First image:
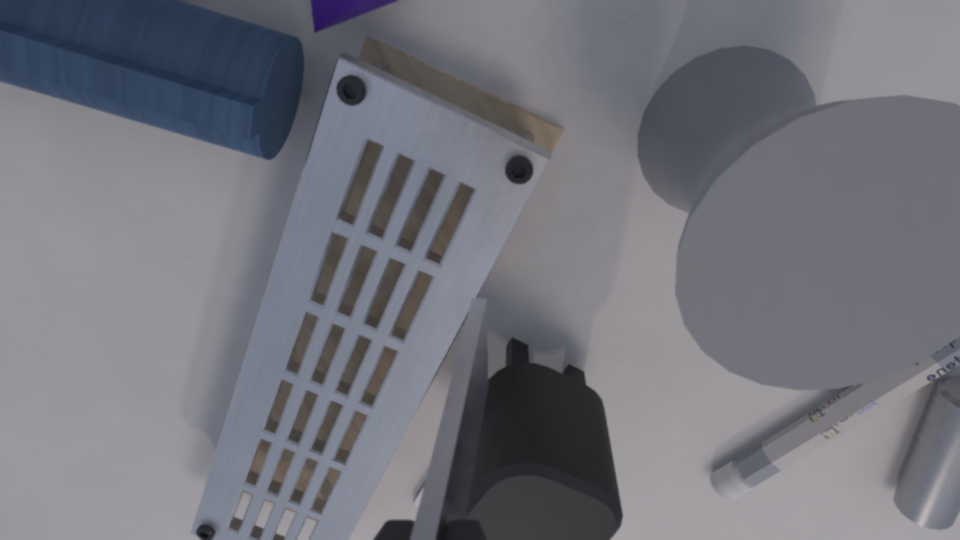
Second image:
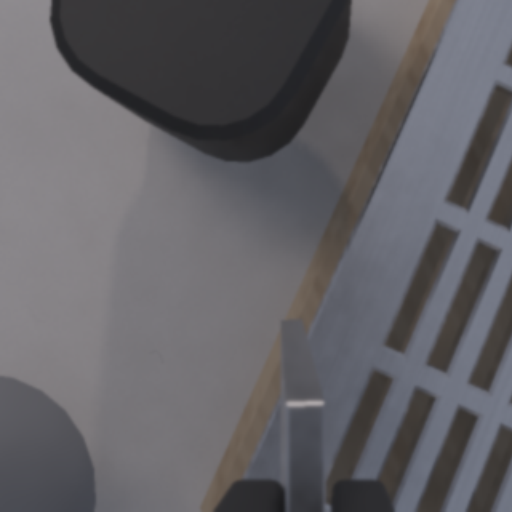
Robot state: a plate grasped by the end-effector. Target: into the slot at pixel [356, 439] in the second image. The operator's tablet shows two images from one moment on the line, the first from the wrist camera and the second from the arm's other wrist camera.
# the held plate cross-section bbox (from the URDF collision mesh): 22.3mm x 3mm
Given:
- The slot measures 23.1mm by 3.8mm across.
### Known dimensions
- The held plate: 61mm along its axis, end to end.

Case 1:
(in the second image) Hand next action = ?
Twist the plate 25 deg clockwise, as seen from its back end. Shift the plate 11.8 mm to the right and 12.2 mm toward the bottom of the picture. Then guide it straight in.
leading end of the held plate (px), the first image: (480, 342)
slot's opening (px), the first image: (449, 226)
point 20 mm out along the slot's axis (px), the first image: (434, 263)
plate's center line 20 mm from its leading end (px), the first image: (467, 405)
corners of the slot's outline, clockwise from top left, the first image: (460, 184), (474, 190), (438, 265), (425, 259)
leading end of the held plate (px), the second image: (291, 402)
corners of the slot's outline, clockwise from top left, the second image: (374, 370), (394, 379), (338, 510), (318, 501)
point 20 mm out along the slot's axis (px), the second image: (368, 470)
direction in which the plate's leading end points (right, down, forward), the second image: [-0.12, 0.14, 0.98]
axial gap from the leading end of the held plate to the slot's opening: 31.7 mm
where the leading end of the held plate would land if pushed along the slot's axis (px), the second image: (287, 366)
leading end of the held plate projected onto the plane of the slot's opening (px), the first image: (495, 271)

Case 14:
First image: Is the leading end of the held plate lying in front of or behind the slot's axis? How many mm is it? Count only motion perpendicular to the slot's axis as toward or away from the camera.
8.7 mm behind

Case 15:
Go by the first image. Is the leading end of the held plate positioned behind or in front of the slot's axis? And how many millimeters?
8.7 mm behind
